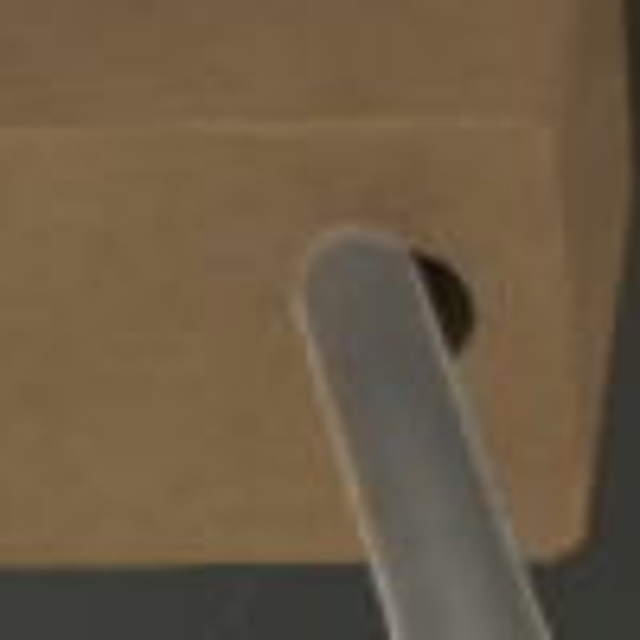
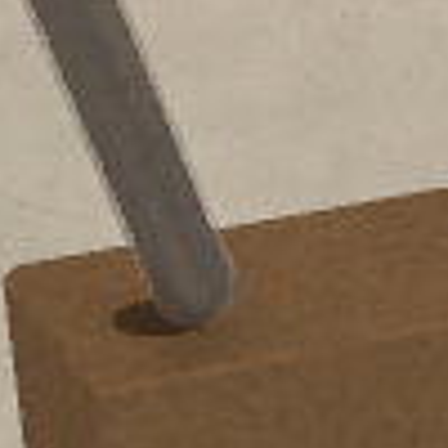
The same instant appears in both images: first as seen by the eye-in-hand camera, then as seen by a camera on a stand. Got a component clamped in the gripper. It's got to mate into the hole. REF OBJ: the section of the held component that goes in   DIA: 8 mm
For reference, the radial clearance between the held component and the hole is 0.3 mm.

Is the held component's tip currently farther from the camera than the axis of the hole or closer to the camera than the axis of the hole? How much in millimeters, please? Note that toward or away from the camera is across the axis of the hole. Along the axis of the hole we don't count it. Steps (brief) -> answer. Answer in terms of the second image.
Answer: The second image: tip at (209, 322), hole at (159, 317)
The first image: tip at (346, 258), hole at (407, 311)
Let g be the gap along the axis, d the offset away from the second image's camera, and s the offset to the right in the second image
s ≈ 4.5 mm
In the second image it looks -0.8 mm out along the axis: 0.92 g + 0.38 d = -0.8
In the first image it looks -2.3 mm out along the axis: 0.49 g + 0.87 d + 0.01 s = -2.3
Solving: g = 0.3 mm, d = -2.9 mm
Answer: Closer, 2.9 mm

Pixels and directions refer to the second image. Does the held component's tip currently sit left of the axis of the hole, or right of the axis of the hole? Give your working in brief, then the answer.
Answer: Tip at (209, 322), hole at (159, 317)
Gap along the axis ≈ 0.4 mm
Pushed straight in, it lands at (209, 326)
Its miss has a component of 49.2 px right
Scale that way ≈ 11.01 px/mm
Offset = 49.2 / 11.01 = 4.5 mm
Answer: Right

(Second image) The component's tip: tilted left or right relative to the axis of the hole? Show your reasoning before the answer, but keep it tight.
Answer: Tip at (209, 322)
20 mm back along its center line: (125, 122)
If it were straight, that would be at (191, 106)
The difference has a component of 67.7 px left
At about 11.63 px/mm, that's 67.7 / 11.63 = 5.8 mm
Its back end leans asin(5.8 / 20) = 17° that way, so its tip points right
Answer: Right
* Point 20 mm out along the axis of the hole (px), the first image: (368, 474)
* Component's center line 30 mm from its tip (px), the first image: (433, 524)
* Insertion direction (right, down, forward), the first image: [0.09, -0.61, 0.79]
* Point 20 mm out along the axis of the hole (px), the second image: (139, 103)
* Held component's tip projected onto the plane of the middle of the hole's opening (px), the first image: (347, 255)

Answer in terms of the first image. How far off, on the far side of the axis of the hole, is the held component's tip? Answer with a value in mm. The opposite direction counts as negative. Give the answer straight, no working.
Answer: -2.7

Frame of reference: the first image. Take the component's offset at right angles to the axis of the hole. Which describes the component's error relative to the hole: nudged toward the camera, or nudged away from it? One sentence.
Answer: It's nudged toward the camera.
